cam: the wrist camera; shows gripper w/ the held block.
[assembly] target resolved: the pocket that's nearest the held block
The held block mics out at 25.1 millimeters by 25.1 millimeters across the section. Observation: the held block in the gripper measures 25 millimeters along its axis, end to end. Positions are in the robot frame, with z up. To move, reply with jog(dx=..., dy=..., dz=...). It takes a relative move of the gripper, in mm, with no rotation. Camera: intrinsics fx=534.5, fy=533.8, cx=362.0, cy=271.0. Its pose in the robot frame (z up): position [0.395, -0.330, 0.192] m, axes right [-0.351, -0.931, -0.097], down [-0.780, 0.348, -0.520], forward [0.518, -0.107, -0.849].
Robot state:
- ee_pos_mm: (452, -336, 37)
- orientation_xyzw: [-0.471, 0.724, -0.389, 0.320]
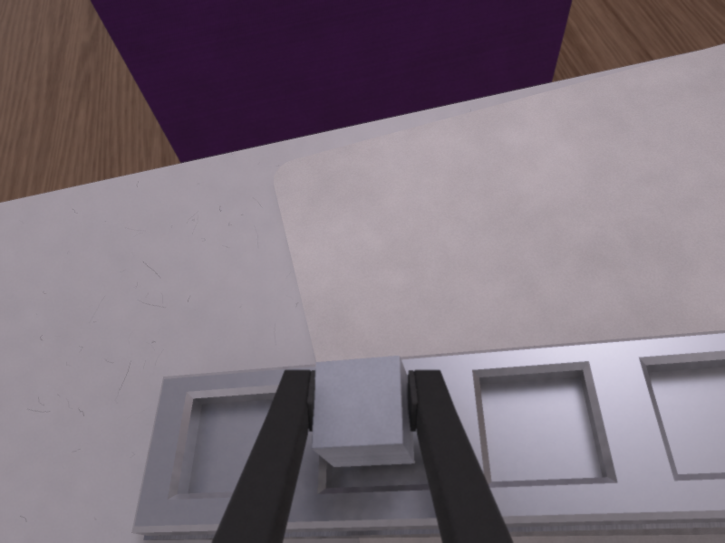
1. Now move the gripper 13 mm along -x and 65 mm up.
jog(dx=-13, dy=0, dz=65)

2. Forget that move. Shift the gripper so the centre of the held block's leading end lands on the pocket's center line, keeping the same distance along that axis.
jog(dx=-2, dy=1, dz=0)
